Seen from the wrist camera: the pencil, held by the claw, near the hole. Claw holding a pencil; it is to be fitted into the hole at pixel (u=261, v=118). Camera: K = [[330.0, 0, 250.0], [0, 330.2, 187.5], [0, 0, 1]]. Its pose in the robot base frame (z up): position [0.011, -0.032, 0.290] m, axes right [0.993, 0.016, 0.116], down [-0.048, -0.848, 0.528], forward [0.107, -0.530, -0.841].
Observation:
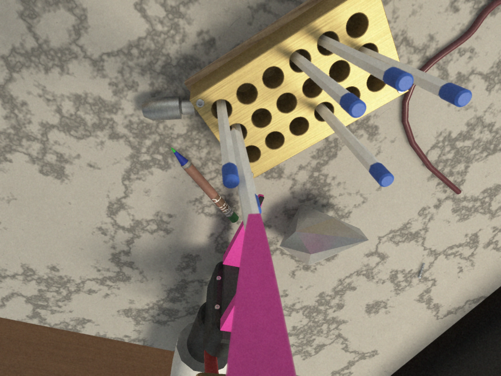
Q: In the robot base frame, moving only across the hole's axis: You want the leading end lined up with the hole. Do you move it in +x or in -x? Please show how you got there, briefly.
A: Move right ≈ 22.1 mm, along [0.96, 0.29, 0.00]
Move away from the camera ≈ 5.7 mm, along [0.29, -0.96, 0.00]
x: 22.1 × 0.96 + 5.7 × 0.29 = 22.9 mm
Answer: +x
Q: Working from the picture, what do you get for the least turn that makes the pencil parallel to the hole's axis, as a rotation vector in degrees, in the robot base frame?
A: [1, 0, 0]
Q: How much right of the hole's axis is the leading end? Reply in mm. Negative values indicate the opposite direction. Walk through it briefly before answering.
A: Leading end at (233, 127), hole at (261, 118)
Gap along the axis ≈ 15.4 mm
Pushed straight in, it lands at (231, 120)
Its miss has a component of 29.2 px left
Scale that way ≈ 1.32 px/mm
Offset = 29.2 / 1.32 = 22.1 mm
Answer: -22.1
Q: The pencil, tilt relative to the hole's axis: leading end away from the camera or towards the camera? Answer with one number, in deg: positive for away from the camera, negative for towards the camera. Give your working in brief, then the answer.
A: If it were straight, the pencil would be seen about 22° from end-on
It's seen about 21° from end-on
Its tail end leans 22 - 21 = 1° towards the camera, so its leading end points away from the camera
Answer: +1
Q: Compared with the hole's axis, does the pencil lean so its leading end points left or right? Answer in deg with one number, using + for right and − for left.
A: 0
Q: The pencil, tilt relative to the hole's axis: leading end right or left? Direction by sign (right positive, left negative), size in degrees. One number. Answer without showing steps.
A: 0
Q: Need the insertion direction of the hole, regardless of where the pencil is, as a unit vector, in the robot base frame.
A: [0.00, 0.00, -1.00]
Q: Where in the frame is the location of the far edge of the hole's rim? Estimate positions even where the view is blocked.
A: (264, 127)
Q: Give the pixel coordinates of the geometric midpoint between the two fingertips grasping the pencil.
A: (255, 230)
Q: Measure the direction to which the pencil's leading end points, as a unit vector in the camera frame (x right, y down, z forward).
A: [-0.12, -0.51, 0.85]
